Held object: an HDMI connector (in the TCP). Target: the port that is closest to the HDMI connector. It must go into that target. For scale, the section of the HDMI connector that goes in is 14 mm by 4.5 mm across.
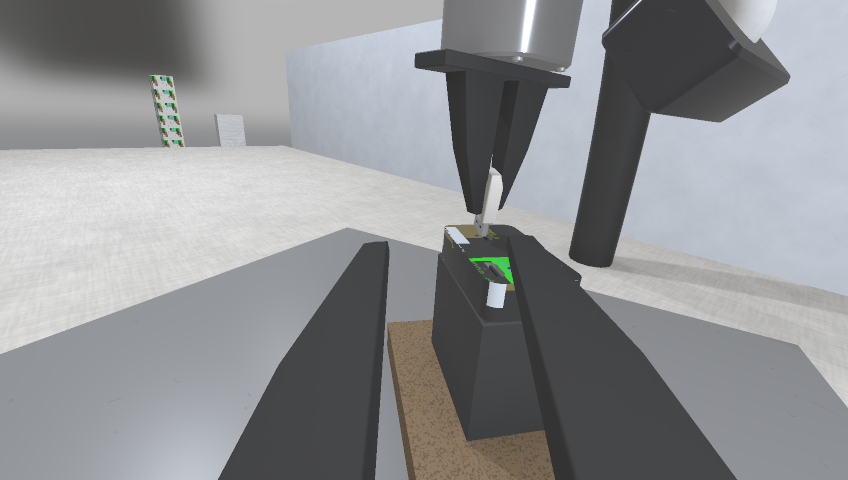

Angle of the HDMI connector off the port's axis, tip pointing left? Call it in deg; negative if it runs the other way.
+4.1

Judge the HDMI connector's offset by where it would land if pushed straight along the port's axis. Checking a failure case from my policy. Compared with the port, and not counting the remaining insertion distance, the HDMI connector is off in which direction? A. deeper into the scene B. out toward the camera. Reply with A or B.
A

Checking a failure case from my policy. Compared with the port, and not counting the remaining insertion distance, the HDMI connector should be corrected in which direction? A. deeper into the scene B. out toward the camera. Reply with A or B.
B

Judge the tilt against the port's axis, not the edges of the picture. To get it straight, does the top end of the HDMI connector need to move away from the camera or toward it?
Away

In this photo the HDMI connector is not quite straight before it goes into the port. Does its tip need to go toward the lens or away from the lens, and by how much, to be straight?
Toward the lens, 11.4°

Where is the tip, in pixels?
(480, 230)

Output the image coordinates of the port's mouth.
(485, 235)

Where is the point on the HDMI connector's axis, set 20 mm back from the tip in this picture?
(487, 199)

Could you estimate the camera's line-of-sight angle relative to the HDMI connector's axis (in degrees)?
60.8

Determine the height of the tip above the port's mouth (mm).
1.6

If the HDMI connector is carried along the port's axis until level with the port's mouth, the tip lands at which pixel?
(480, 232)
